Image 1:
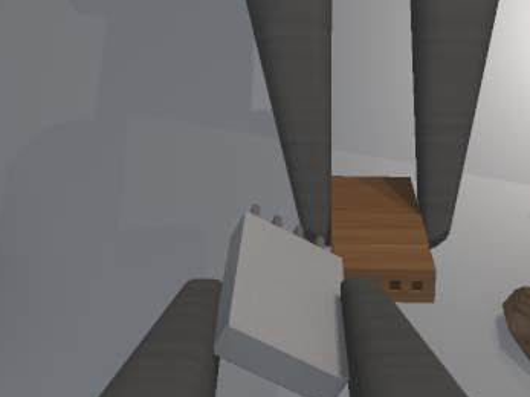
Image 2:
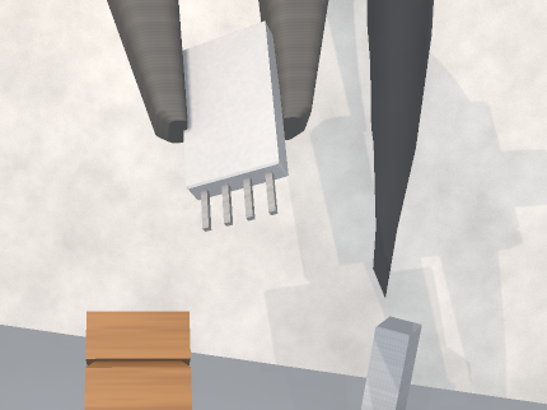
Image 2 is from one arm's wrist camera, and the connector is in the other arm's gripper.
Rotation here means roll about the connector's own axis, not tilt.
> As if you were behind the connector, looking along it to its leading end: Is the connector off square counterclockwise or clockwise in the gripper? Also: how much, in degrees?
28.3° clockwise
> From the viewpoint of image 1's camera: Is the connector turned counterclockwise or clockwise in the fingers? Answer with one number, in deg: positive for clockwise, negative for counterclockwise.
28.3
